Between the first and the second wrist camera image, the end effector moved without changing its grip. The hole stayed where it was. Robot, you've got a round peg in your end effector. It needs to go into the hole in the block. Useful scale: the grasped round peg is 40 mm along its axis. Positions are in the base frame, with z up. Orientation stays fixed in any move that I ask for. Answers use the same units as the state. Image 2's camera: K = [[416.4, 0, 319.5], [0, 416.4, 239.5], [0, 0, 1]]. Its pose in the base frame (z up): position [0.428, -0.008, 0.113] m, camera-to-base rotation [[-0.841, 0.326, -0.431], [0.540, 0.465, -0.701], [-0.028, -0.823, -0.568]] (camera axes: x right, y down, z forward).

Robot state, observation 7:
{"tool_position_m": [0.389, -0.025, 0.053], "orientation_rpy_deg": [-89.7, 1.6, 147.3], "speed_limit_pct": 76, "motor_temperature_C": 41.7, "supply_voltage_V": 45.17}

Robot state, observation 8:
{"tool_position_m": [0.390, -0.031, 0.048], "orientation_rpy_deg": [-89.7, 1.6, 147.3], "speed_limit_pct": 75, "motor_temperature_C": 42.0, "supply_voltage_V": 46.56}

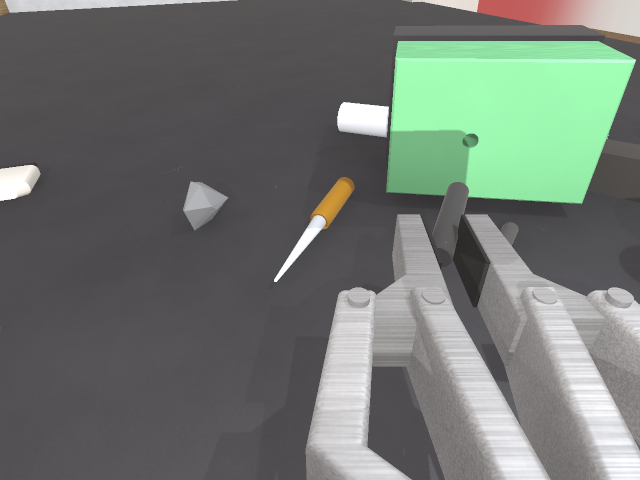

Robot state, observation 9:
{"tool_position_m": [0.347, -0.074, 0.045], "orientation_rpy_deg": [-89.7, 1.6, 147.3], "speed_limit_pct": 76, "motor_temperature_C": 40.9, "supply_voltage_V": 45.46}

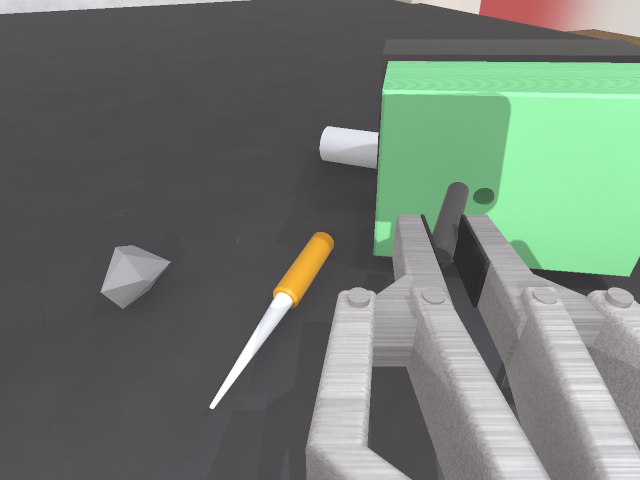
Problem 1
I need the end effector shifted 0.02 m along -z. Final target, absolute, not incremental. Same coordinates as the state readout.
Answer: [0.347, -0.074, 0.025]
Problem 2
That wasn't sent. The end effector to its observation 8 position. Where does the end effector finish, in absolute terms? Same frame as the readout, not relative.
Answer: [0.390, -0.031, 0.048]
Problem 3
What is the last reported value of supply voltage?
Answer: 45.46 V
